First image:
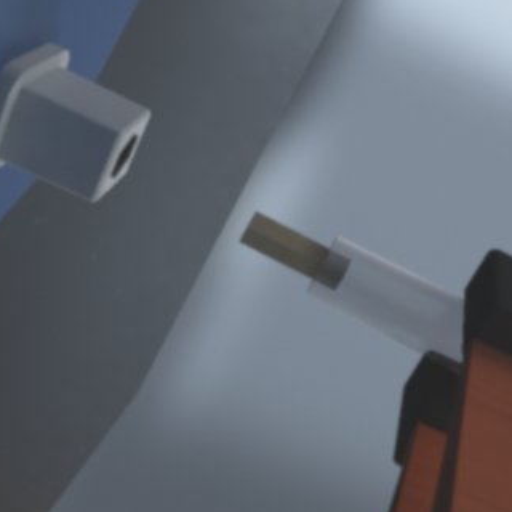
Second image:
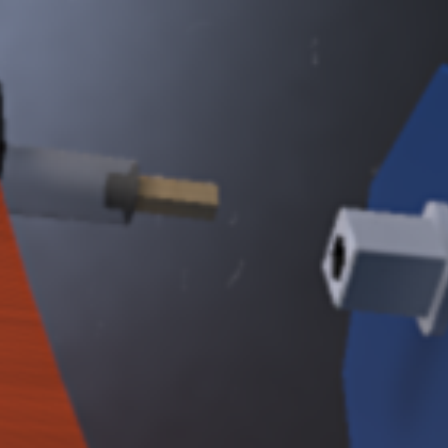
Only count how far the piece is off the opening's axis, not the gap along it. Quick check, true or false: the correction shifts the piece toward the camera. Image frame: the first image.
True

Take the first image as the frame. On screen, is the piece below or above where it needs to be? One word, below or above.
below

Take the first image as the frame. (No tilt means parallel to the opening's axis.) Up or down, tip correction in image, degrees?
Down 2°
